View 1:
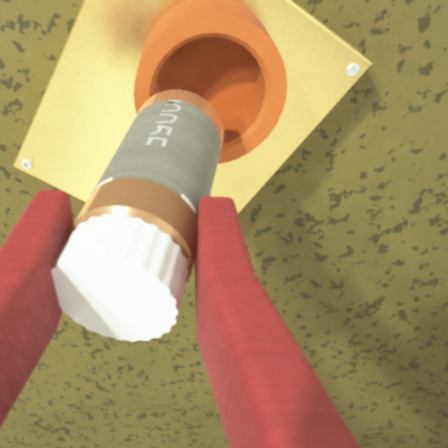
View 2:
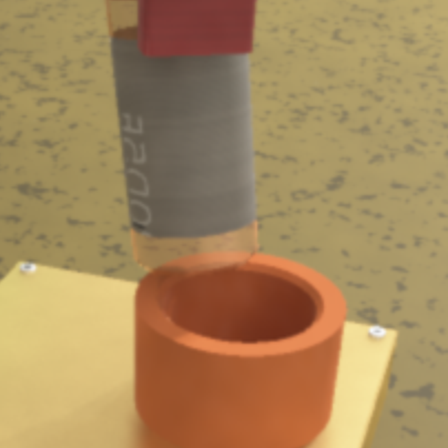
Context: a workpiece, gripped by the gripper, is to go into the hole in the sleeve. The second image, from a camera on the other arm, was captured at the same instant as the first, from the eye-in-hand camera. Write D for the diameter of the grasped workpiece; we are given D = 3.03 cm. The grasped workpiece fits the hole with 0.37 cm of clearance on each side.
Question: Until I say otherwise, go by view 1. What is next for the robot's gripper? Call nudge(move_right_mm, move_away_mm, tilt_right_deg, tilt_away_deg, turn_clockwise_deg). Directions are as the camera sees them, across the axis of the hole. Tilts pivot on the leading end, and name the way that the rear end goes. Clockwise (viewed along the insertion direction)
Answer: nudge(10.4, -8.0, 11, -3, 0)

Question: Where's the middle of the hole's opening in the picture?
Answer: [209, 97]

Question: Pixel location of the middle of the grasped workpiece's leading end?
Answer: [180, 130]

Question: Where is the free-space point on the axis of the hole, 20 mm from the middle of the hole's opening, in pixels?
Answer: [212, 121]

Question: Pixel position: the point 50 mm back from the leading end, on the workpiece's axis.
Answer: [142, 224]

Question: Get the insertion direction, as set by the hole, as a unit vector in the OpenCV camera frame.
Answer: [0.04, -0.63, 0.78]

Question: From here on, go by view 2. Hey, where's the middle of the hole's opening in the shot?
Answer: [240, 299]

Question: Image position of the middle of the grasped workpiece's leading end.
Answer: [196, 259]

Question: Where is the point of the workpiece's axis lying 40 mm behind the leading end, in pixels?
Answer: [182, 83]

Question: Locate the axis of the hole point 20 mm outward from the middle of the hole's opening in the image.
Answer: [246, 222]

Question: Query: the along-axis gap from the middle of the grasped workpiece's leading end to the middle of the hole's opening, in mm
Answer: 6.7 mm

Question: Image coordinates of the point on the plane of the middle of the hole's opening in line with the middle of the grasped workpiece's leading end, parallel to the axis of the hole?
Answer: [195, 284]

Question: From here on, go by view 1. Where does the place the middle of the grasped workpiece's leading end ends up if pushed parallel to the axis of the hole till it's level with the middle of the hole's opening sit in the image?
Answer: [180, 122]
